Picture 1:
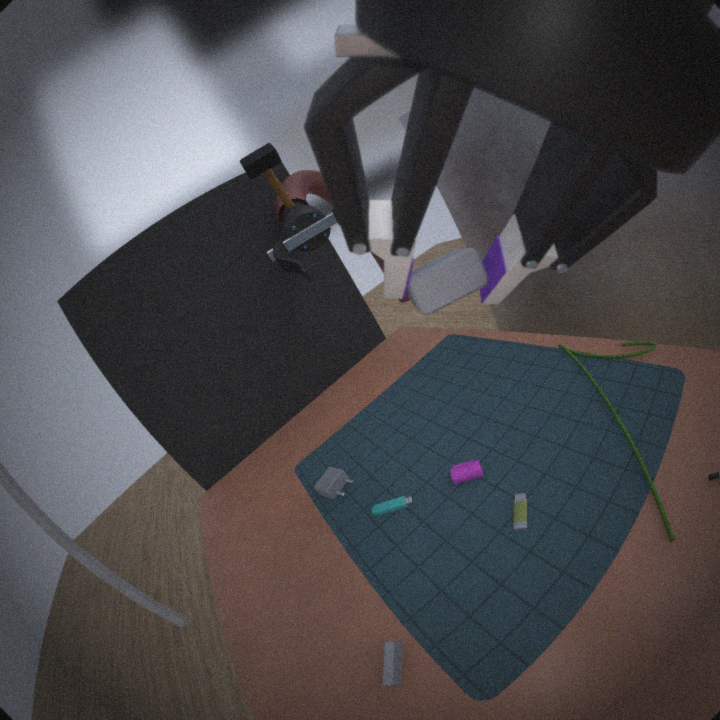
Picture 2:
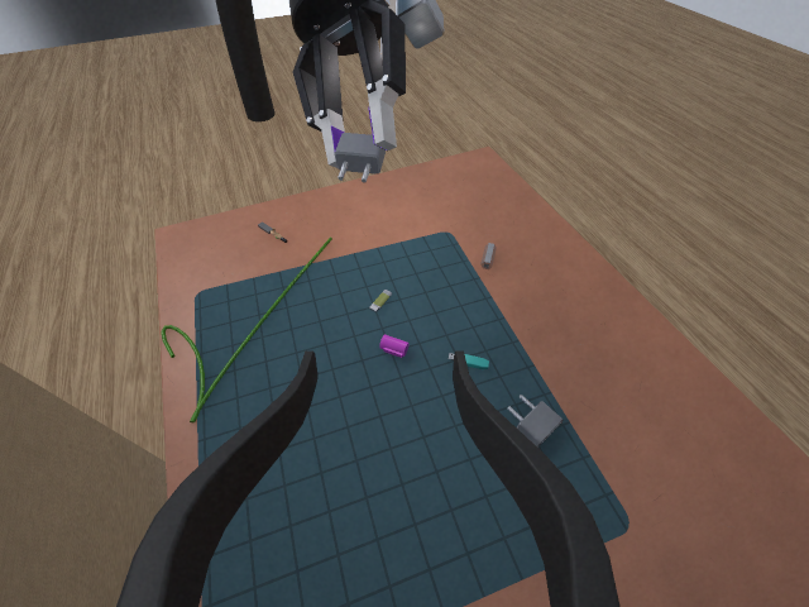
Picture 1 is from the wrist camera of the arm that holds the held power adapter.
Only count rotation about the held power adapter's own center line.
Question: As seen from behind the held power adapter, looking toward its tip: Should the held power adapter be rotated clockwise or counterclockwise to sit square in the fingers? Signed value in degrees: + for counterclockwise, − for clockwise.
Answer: -30
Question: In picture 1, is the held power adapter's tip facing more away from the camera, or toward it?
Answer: away
